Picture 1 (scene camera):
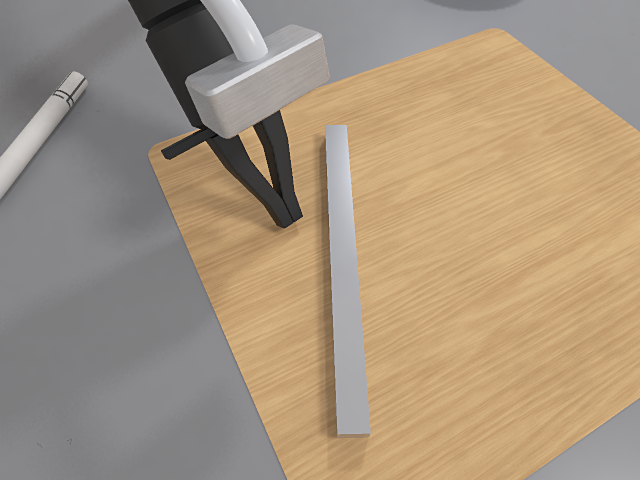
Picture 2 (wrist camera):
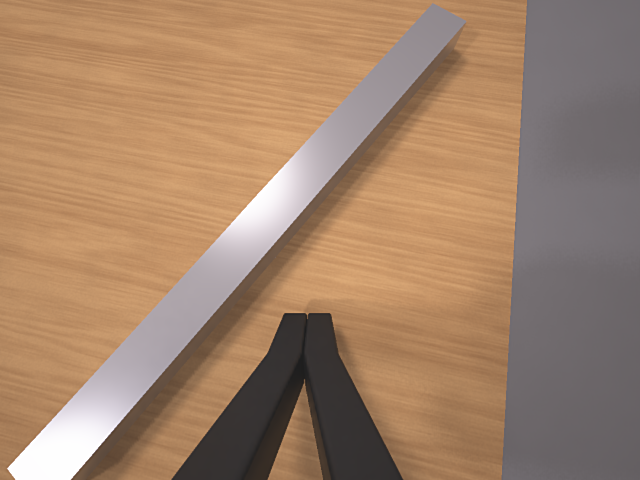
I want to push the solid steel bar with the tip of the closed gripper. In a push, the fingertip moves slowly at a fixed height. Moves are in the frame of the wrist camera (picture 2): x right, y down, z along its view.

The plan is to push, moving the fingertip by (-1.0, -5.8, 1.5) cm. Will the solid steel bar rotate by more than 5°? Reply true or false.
false
